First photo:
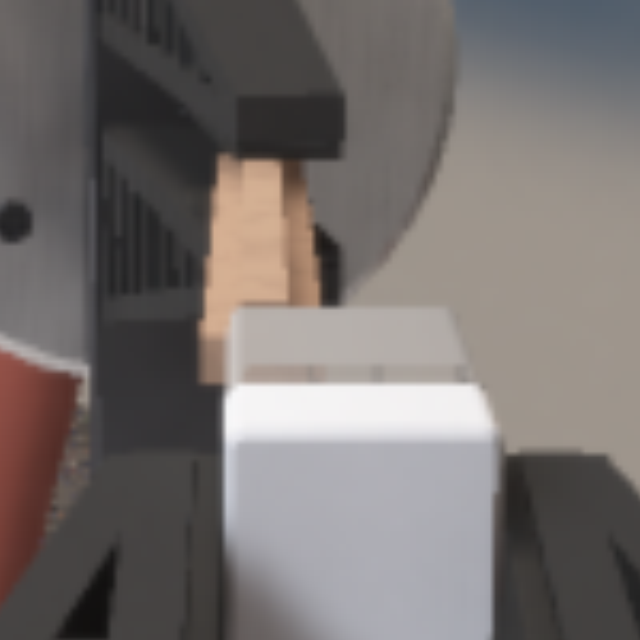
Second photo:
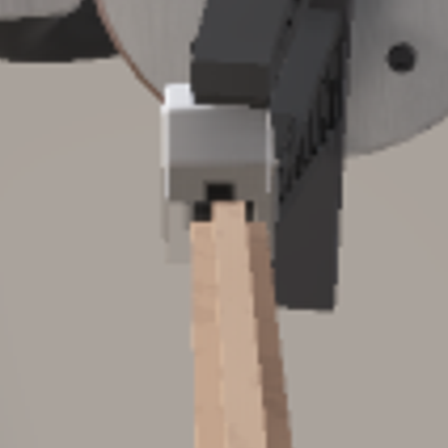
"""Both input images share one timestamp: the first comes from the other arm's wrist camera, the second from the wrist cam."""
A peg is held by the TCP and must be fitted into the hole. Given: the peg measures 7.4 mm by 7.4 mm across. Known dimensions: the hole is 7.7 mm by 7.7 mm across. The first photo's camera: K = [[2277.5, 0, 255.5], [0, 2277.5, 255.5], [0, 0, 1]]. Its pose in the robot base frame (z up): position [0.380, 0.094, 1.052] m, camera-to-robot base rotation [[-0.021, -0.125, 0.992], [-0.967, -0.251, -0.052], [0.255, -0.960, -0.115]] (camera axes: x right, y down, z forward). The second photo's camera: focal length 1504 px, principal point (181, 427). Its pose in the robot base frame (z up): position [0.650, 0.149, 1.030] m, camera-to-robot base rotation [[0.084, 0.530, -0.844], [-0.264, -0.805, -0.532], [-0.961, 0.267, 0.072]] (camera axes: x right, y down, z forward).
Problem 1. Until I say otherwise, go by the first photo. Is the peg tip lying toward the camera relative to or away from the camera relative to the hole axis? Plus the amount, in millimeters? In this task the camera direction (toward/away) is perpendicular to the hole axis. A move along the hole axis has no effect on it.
0 mm
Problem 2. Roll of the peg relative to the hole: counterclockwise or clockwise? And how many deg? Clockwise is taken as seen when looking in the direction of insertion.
0 deg
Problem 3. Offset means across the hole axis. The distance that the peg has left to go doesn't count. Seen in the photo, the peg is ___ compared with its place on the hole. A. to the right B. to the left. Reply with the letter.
B
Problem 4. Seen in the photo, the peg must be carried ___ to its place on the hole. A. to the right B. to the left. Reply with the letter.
A
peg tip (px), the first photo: (263, 360)
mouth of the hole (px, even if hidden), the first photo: (342, 414)
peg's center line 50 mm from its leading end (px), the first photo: (261, 207)
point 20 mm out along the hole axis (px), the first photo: (330, 327)
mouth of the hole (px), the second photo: (219, 215)
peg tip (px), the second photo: (228, 236)
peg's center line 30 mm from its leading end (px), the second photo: (239, 396)
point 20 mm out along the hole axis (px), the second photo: (224, 303)
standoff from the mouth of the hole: 14 mm
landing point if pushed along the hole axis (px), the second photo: (224, 179)
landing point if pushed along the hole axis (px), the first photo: (264, 423)
